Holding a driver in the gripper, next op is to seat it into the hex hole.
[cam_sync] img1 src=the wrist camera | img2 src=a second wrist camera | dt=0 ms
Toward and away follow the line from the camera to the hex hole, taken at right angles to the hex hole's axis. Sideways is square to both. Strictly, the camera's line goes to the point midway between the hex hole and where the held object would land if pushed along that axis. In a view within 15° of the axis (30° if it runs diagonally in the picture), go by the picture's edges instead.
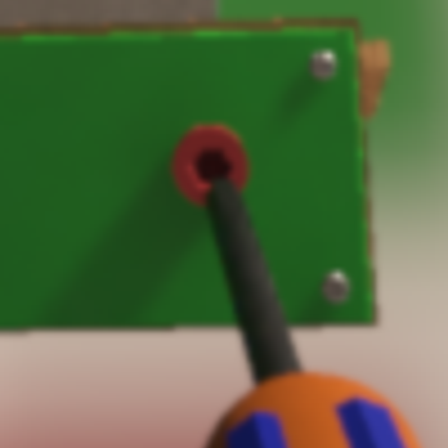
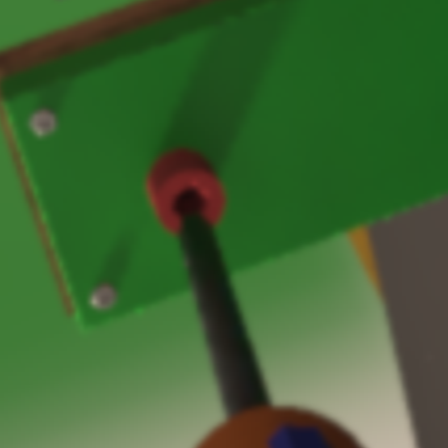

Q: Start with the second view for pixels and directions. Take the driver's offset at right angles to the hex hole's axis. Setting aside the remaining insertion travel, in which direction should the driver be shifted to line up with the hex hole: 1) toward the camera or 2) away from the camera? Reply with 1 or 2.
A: 2
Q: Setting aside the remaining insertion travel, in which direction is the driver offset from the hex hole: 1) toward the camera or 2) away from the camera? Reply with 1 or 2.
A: 1
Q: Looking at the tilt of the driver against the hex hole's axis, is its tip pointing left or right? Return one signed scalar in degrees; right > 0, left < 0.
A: 2
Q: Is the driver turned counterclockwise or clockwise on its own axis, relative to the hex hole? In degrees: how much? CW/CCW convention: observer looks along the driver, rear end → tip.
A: Can't tell exactly from this view: somewhere between 12° clockwise and 17° counterclockwise. A closer look or another angle would help.
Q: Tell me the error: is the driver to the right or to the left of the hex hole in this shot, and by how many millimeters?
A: To the left, 1.1 millimeters
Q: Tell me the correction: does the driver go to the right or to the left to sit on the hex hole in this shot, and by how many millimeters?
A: To the right, 1.1 millimeters
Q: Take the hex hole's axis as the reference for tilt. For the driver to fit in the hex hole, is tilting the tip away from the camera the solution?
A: No
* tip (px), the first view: (222, 196)
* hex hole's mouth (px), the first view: (210, 167)
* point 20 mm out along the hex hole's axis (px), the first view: (213, 179)
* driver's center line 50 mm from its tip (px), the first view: (264, 334)
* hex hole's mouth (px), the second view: (190, 203)
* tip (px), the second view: (194, 228)
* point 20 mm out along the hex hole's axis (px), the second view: (219, 268)
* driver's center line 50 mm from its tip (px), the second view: (234, 363)
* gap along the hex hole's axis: 12.4 mm
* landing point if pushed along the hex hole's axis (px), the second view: (177, 190)
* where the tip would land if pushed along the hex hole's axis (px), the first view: (220, 187)
